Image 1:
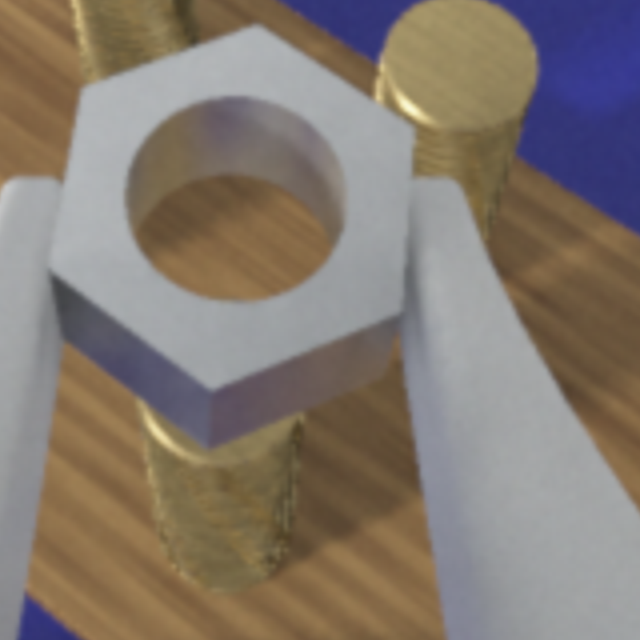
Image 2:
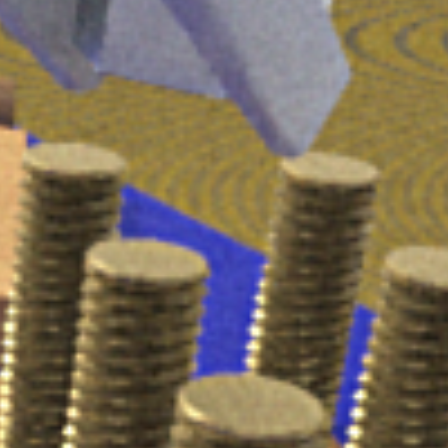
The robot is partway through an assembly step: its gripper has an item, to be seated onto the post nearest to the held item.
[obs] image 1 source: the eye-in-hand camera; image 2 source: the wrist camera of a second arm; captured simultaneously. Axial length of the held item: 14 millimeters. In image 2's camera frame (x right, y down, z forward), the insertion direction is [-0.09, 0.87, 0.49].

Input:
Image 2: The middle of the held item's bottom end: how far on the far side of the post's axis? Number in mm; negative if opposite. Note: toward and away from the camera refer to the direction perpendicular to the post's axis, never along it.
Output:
+1

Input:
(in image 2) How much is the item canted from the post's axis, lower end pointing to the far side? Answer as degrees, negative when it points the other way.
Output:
-1

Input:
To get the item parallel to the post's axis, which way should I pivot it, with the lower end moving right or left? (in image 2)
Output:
Right

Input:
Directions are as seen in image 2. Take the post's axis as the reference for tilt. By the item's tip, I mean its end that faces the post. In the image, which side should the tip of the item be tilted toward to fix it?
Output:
Right

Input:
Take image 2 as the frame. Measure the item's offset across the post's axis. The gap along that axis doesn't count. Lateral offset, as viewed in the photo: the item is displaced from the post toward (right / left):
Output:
Right

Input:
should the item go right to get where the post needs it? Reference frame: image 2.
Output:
no

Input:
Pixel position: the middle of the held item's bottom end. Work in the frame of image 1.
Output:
(231,268)

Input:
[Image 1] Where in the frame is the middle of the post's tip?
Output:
(221,378)

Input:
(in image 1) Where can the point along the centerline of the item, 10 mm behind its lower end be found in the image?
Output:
(234,216)

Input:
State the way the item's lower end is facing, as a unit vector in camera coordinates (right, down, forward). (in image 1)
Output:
[-0.03, 0.59, 0.81]

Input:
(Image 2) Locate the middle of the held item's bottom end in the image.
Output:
(188,70)

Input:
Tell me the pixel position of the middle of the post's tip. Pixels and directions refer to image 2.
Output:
(148,257)

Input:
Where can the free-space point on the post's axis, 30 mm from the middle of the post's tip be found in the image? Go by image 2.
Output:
(180,8)

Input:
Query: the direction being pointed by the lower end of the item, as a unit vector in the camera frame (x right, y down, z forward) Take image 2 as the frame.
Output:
[-0.15, 0.87, 0.47]

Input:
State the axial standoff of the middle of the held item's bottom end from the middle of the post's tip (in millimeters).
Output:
23 mm

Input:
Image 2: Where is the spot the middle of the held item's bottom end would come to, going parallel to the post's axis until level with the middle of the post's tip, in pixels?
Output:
(163,257)

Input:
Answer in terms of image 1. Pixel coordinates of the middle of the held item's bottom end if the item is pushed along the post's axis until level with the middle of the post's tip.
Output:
(231,357)
